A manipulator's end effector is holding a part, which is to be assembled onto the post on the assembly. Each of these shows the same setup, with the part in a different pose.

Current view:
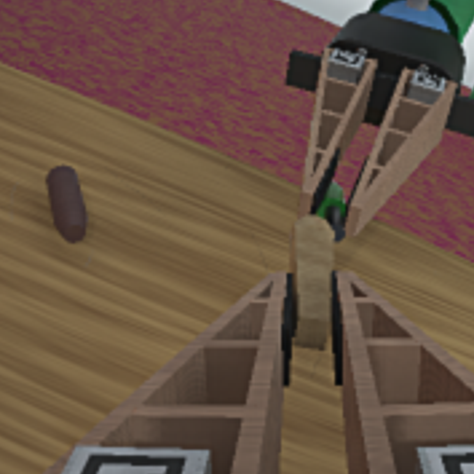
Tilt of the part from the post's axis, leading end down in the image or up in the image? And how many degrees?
0 degrees
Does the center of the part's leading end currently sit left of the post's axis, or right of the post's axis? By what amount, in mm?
left, 9 mm
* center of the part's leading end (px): (311, 236)
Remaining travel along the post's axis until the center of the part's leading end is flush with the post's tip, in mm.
Hard to tell when looking along the axis: roughly 0 to 18 mm. A side view would settle it.

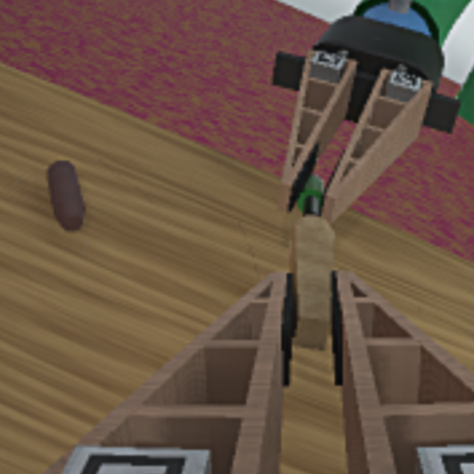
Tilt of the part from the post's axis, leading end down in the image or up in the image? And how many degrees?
0 degrees
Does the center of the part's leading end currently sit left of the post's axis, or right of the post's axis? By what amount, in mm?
0 mm
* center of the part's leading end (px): (311, 236)
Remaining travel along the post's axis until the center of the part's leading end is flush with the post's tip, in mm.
Hard to tell when looking along the axis: roughly 14 to 42 mm. A side view would settle it.

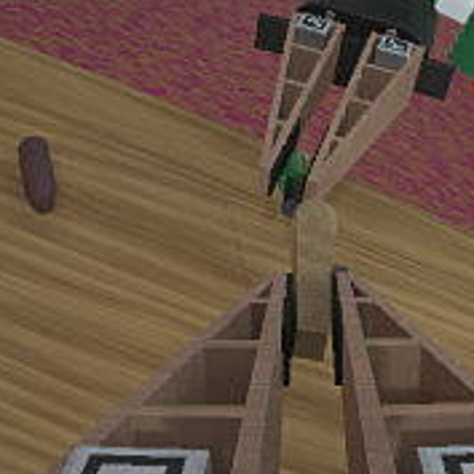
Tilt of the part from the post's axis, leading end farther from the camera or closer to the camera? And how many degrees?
0 degrees
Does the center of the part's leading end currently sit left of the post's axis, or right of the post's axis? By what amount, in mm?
right, 9 mm
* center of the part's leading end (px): (314, 219)
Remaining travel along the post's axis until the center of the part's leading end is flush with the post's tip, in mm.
Hard to tell from this far: roughly 1 to 27 mm. A closer look would help.

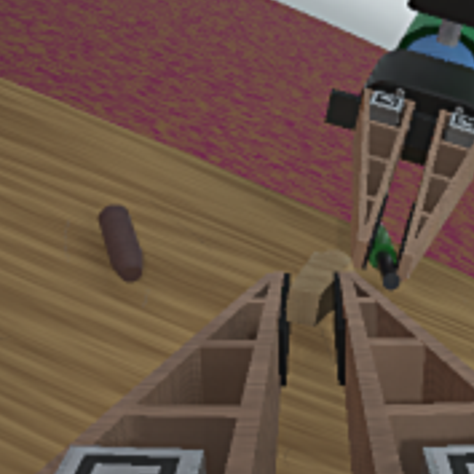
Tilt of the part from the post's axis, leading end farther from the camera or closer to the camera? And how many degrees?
farther, 13 degrees
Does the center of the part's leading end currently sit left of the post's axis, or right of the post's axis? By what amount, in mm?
left, 20 mm
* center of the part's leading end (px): (333, 271)
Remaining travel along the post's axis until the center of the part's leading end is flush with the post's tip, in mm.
Hard to tell from this far: roughly 4 to 32 mm. A closer look would help.

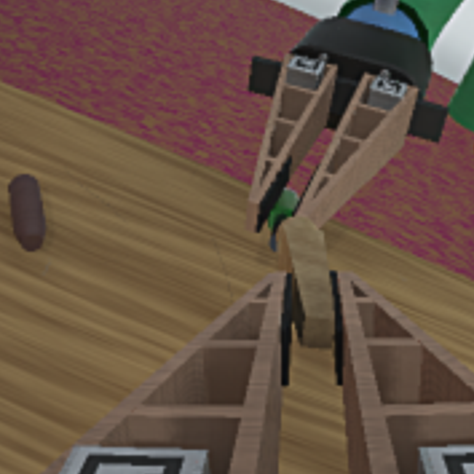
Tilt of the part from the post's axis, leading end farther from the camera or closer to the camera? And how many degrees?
farther, 1 degree
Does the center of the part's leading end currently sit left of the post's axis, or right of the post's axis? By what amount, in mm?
right, 6 mm
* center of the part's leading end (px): (297, 236)
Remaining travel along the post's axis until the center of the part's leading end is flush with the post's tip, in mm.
Hard to tell from this far: roughly 0 to 17 mm. A closer look would help.

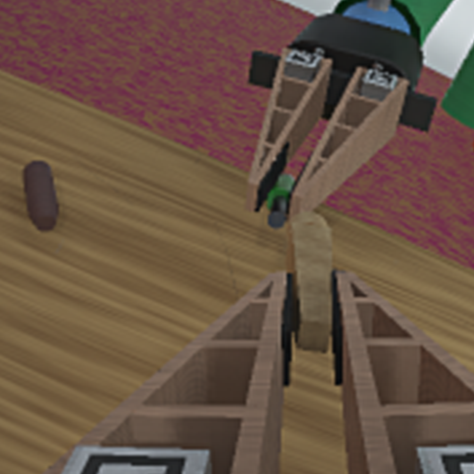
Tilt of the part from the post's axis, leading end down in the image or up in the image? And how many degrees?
up, 1 degree
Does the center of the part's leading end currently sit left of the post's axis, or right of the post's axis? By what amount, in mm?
right, 12 mm
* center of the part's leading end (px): (307, 232)
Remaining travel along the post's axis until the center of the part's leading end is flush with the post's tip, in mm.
Hard to tell when looking along the axis: roughly 14 to 41 mm. A side view would settle it.
